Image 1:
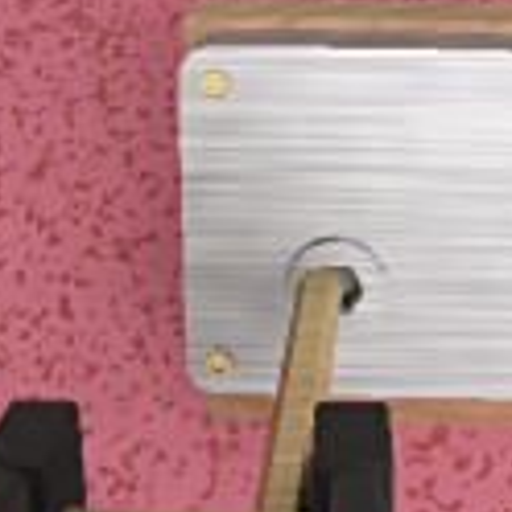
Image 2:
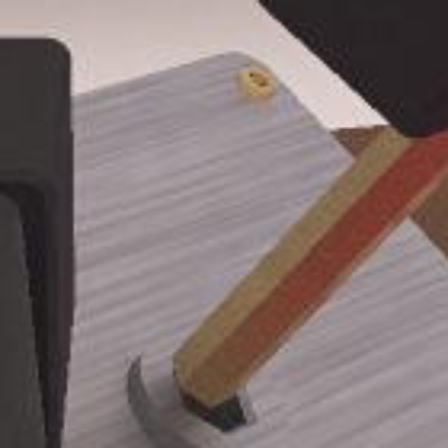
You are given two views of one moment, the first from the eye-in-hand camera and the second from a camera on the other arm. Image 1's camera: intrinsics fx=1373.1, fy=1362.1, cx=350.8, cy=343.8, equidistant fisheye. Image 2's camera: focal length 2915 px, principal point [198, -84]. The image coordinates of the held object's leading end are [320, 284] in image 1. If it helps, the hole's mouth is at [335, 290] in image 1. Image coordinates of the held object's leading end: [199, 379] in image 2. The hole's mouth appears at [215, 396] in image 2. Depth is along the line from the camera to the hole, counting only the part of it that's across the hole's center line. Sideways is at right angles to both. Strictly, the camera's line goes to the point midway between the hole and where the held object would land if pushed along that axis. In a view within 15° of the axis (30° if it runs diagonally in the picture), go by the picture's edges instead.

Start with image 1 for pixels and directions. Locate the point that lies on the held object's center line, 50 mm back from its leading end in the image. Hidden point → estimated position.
[292, 454]

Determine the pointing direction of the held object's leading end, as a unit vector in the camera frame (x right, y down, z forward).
[0.05, -0.46, 0.89]

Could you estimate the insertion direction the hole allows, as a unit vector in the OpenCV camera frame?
[0.02, -0.37, 0.93]

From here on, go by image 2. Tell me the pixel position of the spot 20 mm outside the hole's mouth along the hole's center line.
[325, 254]

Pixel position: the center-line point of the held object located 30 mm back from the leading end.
[384, 185]

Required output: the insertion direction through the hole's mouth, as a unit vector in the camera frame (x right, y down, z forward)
[-0.50, 0.72, 0.48]

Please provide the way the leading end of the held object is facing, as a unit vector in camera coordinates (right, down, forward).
[-0.54, 0.65, 0.53]

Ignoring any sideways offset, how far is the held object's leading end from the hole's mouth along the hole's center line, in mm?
2 mm

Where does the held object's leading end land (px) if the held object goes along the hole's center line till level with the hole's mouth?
[190, 390]

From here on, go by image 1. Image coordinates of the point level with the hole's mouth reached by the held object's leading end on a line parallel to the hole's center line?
[321, 281]

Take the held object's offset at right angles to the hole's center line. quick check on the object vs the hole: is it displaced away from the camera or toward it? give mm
toward the camera, 1 mm

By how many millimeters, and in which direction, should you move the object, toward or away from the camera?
1 mm away from the camera

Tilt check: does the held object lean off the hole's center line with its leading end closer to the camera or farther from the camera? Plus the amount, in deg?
Closer, 6°
